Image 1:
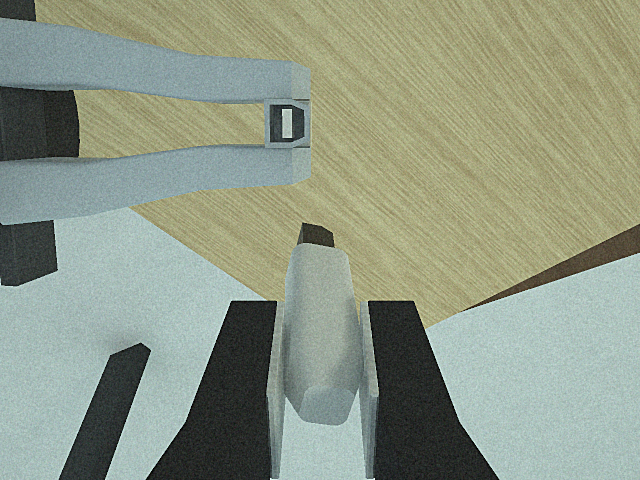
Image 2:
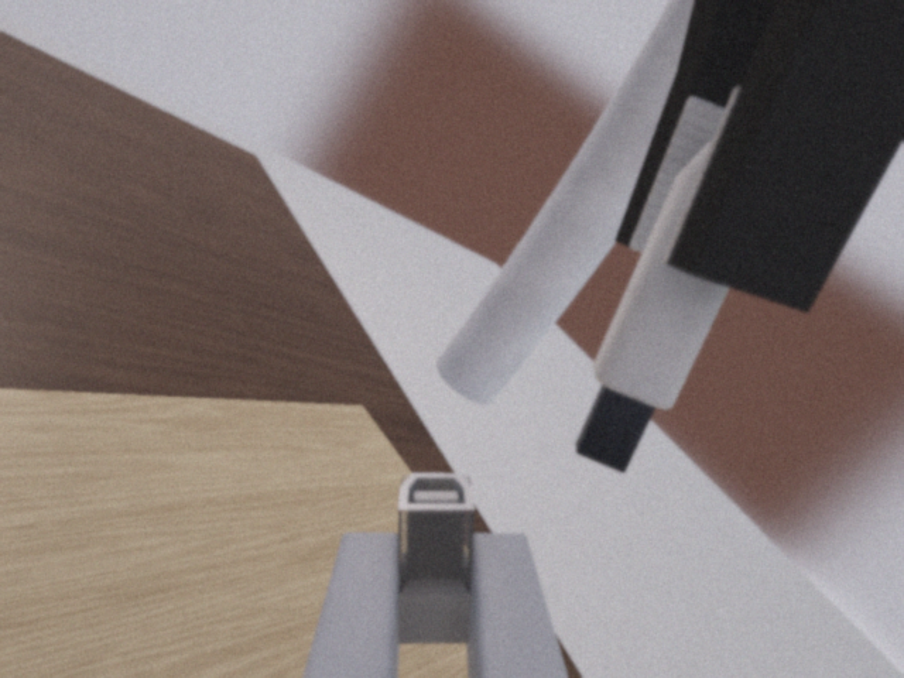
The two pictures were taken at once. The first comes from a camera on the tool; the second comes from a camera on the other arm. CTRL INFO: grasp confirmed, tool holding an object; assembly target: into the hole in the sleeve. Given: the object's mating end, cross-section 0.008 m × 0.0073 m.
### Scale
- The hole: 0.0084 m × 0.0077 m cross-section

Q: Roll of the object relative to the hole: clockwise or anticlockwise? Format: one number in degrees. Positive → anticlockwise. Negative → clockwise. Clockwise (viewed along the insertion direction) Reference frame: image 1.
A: -13

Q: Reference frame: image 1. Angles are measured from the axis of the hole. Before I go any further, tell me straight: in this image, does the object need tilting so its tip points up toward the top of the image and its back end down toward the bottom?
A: No

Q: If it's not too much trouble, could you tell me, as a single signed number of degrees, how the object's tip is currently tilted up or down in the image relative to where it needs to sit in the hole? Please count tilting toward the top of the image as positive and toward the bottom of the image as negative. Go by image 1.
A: +19°

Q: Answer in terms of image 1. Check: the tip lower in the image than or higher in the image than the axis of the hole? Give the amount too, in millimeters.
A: Lower, 25.9 mm
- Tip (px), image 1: [314, 239]
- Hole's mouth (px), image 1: [287, 123]
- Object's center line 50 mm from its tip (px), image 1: [326, 405]
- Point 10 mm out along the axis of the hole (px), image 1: [284, 123]
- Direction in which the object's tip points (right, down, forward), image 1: [-0.05, -0.50, 0.87]
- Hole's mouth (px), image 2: [436, 490]
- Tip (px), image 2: [598, 456]
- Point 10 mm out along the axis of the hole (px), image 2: [437, 429]
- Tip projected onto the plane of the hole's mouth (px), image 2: [596, 471]
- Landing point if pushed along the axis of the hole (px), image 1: [314, 237]
